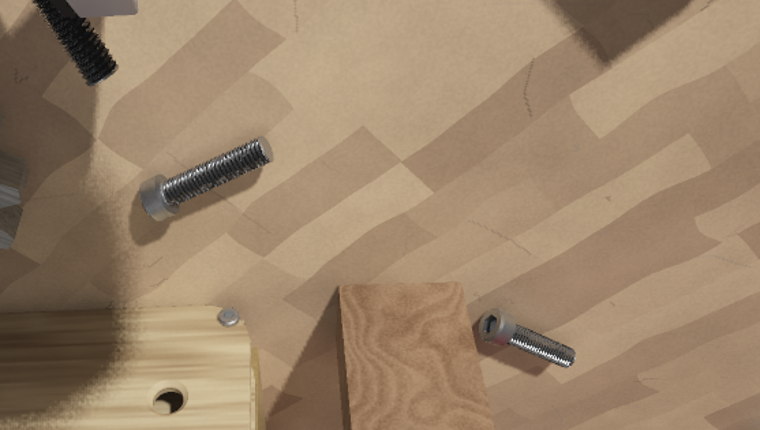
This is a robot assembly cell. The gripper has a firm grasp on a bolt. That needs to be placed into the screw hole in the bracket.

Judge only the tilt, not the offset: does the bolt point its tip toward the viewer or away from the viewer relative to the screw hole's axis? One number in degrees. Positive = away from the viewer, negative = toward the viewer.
-20

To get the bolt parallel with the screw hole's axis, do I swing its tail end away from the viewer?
no
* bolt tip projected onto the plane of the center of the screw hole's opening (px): (181, 390)

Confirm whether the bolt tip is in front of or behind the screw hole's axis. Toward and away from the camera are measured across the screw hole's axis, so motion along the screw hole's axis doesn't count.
behind
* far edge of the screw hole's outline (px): (164, 385)
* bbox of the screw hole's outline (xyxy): [151, 384, 182, 410]
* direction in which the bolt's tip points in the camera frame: [0.46, 0.72, 0.51]
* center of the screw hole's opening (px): (167, 397)
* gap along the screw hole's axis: 86 mm
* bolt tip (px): (103, 76)
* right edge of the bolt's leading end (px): (119, 66)

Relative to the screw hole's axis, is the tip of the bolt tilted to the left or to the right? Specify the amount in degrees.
20° right

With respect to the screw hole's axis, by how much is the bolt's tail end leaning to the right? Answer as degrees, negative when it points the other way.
-20
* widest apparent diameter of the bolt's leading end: 37 px
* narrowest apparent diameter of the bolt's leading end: 8 px
